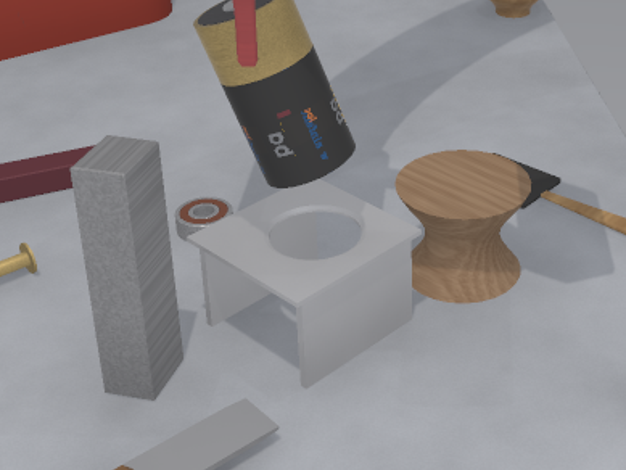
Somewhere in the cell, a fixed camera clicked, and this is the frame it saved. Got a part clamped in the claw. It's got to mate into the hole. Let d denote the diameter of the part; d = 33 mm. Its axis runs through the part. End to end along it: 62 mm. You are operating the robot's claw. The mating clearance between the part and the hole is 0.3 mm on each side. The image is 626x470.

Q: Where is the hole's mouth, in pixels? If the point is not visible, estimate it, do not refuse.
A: (315,231)

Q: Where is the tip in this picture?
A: (311,163)

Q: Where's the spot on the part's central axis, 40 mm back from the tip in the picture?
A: (265,61)

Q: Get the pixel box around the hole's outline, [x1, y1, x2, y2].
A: [268, 207, 361, 257]

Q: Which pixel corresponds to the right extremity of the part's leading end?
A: (356,145)

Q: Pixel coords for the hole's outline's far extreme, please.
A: (314,207)

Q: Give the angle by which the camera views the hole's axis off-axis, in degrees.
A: 57°

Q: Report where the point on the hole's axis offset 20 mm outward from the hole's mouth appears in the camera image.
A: (313,184)

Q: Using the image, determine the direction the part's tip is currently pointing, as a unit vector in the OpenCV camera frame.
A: [0.32, 0.87, 0.37]

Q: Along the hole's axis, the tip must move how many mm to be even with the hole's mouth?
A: 33.5 mm

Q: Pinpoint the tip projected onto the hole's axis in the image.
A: (311,151)

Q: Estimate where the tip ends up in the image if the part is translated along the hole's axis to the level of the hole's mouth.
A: (315,244)

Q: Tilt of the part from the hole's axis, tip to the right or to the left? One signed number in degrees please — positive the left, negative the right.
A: -19

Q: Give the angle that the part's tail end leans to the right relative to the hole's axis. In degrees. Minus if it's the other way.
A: -19

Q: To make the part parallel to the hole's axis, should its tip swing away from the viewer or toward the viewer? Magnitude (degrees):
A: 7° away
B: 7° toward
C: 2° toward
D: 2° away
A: A

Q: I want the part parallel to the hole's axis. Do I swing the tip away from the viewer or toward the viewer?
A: Away

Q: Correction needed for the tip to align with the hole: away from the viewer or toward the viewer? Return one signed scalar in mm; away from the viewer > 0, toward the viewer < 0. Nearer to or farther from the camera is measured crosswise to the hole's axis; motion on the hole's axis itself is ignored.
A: 8.7

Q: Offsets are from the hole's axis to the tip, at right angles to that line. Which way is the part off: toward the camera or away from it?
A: Toward the camera, 8.7 mm.
